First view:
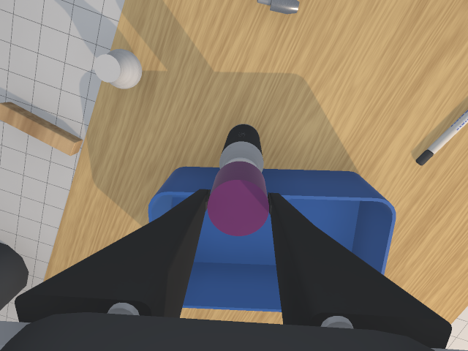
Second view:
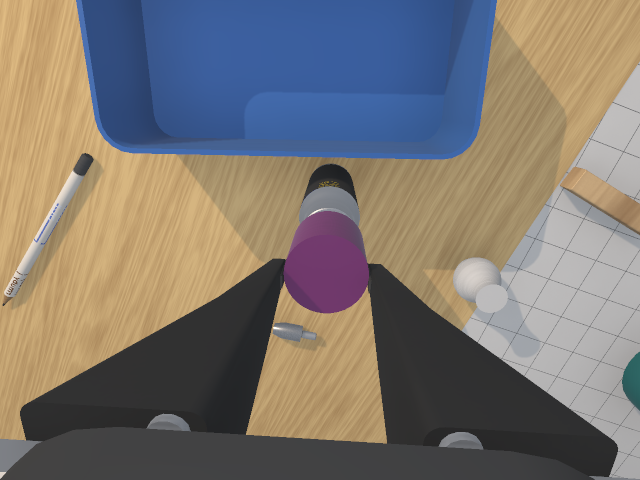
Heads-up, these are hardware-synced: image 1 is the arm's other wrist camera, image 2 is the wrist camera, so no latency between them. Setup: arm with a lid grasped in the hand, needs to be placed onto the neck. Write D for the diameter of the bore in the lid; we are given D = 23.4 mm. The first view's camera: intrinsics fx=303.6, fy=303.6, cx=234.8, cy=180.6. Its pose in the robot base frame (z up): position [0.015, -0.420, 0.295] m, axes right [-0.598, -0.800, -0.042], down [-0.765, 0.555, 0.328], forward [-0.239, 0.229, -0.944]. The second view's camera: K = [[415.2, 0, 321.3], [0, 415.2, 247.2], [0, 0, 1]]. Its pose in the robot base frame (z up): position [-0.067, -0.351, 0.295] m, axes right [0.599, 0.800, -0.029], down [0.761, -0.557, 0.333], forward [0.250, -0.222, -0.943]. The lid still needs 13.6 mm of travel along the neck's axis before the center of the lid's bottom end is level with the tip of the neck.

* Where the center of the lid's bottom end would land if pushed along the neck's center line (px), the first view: (240, 177)
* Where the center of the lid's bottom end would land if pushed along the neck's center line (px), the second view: (328, 234)
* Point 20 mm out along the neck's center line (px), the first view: (239, 189)
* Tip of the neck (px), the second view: (328, 234)
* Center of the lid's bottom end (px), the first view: (239, 185)
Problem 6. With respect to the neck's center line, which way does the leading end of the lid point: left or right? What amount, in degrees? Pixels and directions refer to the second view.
0°
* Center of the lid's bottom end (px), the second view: (328, 245)
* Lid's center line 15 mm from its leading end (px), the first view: (238, 196)
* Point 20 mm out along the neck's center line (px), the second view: (327, 251)
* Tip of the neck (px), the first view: (240, 177)
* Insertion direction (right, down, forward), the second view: [0.03, -0.33, 0.94]
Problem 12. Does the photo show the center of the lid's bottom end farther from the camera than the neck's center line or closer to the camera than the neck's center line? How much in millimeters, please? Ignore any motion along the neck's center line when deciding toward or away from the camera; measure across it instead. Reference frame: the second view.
0 mm
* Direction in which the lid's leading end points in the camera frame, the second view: [0.04, -0.33, 0.94]
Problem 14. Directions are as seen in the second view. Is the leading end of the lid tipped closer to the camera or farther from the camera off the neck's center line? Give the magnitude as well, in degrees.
0°
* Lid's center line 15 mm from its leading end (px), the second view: (327, 259)
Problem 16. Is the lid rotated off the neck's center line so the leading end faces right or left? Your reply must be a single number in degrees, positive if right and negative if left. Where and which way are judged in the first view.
0
